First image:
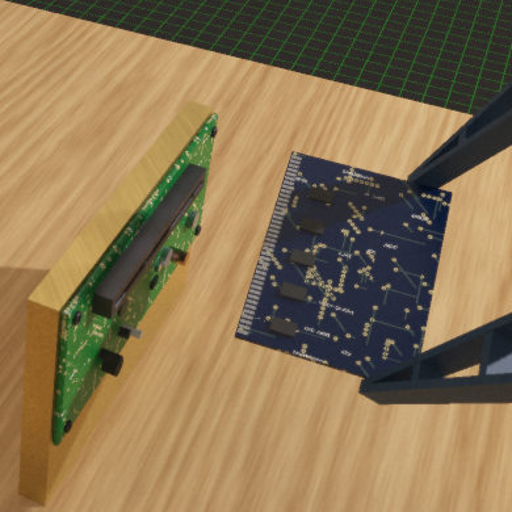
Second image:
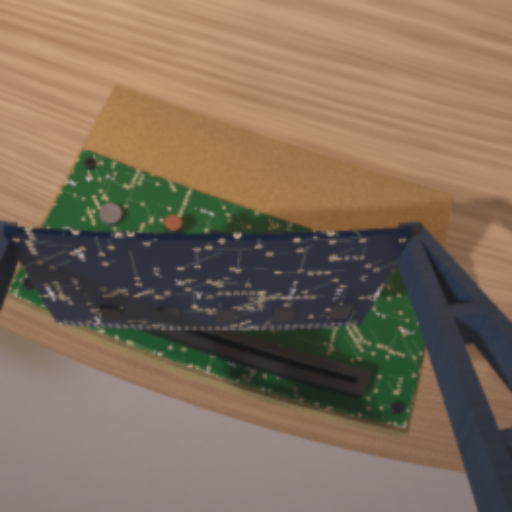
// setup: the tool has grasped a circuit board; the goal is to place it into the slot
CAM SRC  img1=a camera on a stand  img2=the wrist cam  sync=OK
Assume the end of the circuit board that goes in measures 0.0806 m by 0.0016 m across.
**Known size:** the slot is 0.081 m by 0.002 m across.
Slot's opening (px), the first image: (162, 238)
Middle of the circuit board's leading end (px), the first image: (264, 238)
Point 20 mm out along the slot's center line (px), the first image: (216, 256)
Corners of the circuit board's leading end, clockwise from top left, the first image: (290, 154), (290, 157), (235, 332), (236, 330)
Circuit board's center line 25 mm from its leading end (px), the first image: (338, 259)
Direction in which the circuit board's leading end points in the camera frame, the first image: [-0.92, -0.27, 0.29]
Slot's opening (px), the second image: (235, 344)
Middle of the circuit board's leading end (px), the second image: (208, 327)
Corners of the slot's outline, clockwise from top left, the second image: (119, 299), (354, 376), (352, 382), (117, 305)
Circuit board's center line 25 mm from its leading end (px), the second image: (208, 294)
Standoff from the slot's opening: 33.1 mm
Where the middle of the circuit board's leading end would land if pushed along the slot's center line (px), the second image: (199, 353)
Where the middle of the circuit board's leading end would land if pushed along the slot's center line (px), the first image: (174, 209)
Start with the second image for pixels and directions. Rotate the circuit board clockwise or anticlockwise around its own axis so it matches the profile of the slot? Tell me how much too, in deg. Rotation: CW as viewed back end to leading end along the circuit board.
19° clockwise
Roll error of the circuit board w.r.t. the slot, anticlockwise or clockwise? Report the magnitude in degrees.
19° anticlockwise
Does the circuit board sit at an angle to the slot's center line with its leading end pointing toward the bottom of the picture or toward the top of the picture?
Down
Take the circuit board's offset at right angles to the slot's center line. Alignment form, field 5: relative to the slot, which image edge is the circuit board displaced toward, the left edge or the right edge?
Left edge
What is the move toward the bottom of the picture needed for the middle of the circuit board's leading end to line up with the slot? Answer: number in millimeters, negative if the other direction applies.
-3.0
